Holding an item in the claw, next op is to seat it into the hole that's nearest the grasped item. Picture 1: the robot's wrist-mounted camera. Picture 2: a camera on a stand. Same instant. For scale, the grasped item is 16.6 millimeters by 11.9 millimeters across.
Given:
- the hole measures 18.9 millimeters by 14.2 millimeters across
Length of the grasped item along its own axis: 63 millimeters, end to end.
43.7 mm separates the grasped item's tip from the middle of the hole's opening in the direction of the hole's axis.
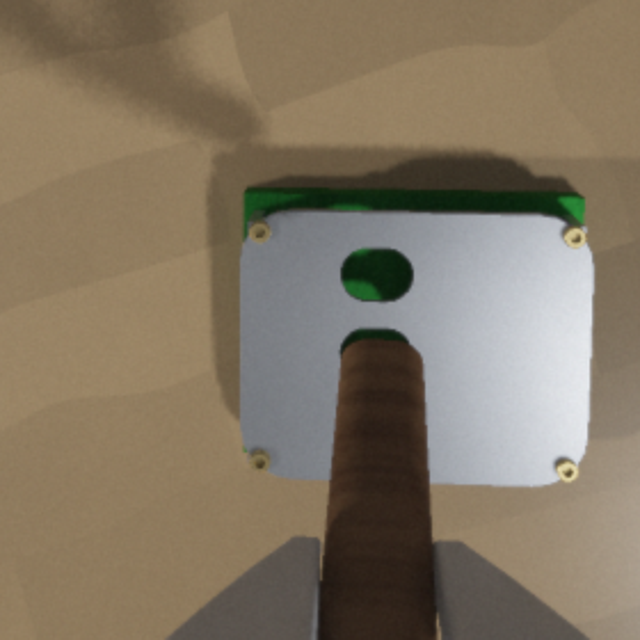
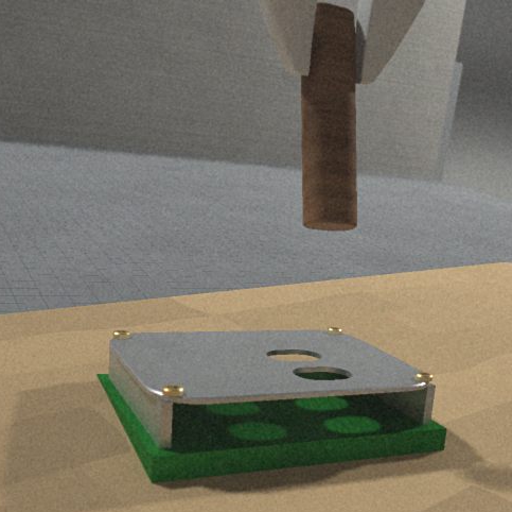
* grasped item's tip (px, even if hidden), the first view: (382, 362)
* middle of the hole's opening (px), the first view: (377, 275)
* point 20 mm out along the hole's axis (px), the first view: (378, 302)
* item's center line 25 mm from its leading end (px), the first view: (379, 464)
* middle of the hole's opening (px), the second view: (322, 373)
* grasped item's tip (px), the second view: (330, 226)
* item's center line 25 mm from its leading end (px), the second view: (329, 141)
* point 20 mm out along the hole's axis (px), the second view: (328, 308)
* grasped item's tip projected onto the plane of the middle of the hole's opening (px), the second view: (317, 370)
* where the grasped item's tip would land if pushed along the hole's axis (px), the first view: (377, 288)

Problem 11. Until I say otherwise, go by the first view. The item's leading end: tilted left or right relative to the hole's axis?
right

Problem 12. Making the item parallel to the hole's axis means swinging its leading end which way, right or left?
left

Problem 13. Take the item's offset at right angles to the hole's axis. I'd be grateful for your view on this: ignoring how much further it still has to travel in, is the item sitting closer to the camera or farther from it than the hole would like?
farther

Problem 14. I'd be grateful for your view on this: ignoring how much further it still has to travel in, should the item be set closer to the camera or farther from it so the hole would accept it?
closer

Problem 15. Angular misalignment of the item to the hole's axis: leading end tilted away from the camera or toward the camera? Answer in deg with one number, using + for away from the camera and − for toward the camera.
-17

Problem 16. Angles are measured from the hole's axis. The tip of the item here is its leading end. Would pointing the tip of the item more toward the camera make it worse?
Yes
